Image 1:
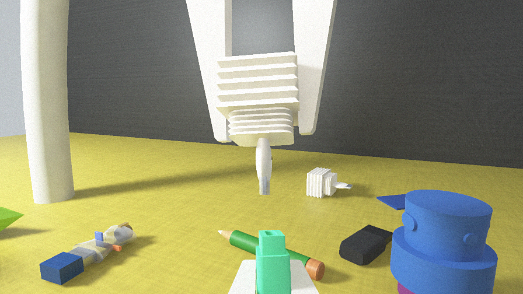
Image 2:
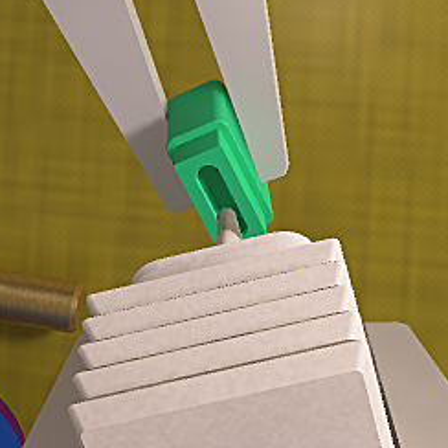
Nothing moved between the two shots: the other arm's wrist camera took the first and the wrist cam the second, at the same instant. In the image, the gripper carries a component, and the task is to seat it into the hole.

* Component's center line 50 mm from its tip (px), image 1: (261, 76)
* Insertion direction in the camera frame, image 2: [0.00, -0.30, 0.95]
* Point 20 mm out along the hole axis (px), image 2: (226, 272)
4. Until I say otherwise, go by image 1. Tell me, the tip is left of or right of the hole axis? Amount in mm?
Left, 2 mm
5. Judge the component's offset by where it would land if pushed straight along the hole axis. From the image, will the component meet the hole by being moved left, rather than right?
No
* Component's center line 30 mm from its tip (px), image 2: (247, 382)
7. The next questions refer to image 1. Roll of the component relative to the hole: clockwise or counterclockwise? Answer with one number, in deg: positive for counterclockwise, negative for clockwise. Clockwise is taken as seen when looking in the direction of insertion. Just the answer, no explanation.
-10
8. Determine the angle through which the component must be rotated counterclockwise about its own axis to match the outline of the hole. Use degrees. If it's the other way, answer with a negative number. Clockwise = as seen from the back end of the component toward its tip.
10
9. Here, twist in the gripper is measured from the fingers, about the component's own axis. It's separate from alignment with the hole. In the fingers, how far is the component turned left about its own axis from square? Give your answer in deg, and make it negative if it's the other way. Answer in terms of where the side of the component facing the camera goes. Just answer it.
-13
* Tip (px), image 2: (235, 244)
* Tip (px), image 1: (264, 194)
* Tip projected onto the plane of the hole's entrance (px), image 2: (230, 194)
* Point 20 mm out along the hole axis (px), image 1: (269, 181)
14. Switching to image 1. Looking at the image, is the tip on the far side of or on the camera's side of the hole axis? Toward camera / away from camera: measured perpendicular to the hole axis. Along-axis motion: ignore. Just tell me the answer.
Camera's side
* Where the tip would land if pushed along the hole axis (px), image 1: (265, 233)
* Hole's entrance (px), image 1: (270, 232)
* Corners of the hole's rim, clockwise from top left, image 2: (194, 172), (213, 164), (248, 232), (229, 239)
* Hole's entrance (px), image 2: (221, 202)
